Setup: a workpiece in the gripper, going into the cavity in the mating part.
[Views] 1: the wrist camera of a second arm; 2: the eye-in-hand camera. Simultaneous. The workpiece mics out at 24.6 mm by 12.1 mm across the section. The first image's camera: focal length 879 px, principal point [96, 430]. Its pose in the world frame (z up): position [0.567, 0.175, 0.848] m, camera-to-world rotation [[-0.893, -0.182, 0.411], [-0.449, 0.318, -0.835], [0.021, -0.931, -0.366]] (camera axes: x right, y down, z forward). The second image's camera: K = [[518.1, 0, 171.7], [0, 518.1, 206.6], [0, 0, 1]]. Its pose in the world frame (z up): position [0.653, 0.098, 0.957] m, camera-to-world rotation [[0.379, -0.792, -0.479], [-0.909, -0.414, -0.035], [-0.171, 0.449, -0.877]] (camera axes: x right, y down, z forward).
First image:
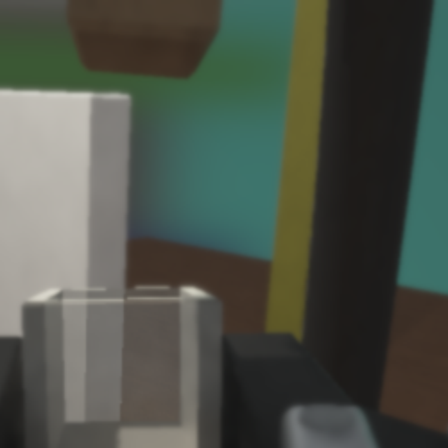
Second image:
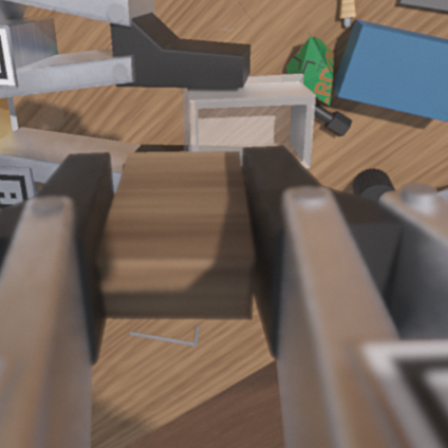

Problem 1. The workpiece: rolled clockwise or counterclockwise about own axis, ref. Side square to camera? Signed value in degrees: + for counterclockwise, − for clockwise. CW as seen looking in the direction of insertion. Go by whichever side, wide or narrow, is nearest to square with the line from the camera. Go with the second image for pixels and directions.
5.6
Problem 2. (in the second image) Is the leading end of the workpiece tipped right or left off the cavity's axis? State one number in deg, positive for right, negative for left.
5.0
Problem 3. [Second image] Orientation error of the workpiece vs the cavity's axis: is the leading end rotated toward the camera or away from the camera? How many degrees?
Toward, 4.6 degrees
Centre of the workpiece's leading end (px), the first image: [139, 58]
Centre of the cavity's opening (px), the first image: [121, 293]
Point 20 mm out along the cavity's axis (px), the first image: [119, 114]
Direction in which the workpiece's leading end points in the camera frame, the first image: [-0.08, 0.96, 0.26]
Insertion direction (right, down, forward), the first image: [0.01, 0.98, 0.19]
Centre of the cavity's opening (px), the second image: [251, 135]
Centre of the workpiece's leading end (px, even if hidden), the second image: [184, 174]
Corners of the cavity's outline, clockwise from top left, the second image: [197, 108], [307, 104], [303, 161], [199, 165]
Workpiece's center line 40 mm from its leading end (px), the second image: [175, 285]
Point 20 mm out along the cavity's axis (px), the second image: [264, 160]
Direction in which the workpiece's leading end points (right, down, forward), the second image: [0.05, -0.50, 0.86]
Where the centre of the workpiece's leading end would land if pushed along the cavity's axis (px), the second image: [182, 145]
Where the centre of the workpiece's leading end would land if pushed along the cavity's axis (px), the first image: [140, 300]
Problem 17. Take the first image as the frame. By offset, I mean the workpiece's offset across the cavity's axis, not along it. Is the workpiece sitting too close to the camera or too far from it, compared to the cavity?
Too close
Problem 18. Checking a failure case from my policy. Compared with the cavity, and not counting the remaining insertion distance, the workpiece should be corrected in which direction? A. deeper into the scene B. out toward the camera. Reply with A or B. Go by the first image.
A
